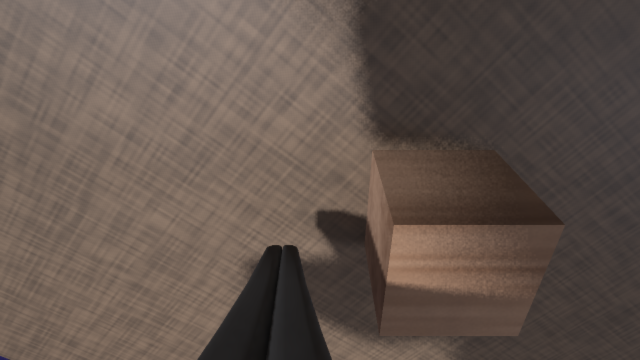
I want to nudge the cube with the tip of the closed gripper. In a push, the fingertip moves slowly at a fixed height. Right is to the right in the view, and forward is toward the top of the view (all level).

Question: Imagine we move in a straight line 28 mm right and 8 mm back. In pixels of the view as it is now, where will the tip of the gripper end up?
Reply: (392, 276)

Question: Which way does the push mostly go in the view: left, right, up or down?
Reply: right

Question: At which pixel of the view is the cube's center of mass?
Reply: (440, 237)

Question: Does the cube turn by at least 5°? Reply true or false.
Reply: true

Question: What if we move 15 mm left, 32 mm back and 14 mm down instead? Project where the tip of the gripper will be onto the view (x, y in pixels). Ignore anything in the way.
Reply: (246, 298)

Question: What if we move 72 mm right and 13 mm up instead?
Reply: (608, 293)
